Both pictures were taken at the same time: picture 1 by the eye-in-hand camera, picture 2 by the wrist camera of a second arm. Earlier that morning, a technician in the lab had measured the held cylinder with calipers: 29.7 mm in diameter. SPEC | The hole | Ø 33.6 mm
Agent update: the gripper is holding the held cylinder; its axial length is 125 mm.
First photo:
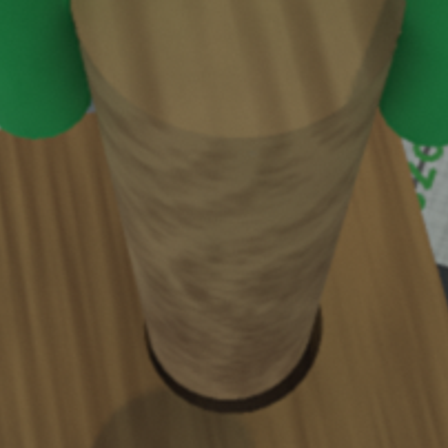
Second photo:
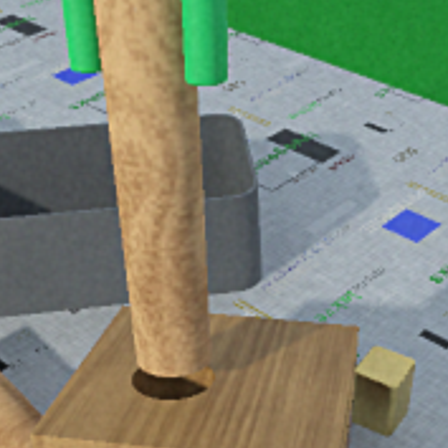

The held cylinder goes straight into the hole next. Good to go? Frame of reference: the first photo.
Yes. It's lined up and straight, so guide it straight in.

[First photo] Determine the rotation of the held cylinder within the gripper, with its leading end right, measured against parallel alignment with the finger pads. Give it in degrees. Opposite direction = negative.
0
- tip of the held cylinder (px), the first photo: (229, 316)
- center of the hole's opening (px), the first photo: (233, 323)
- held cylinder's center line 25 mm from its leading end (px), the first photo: (230, 280)
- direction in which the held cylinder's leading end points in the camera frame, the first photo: [-0.08, 0.38, 0.92]
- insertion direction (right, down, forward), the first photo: [-0.07, 0.38, 0.92]
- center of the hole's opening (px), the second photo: (173, 377)
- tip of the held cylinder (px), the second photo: (174, 357)
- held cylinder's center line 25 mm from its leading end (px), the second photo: (169, 299)
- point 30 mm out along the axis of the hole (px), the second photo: (167, 309)
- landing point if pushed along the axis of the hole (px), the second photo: (175, 377)
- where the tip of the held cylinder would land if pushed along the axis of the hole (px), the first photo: (229, 328)
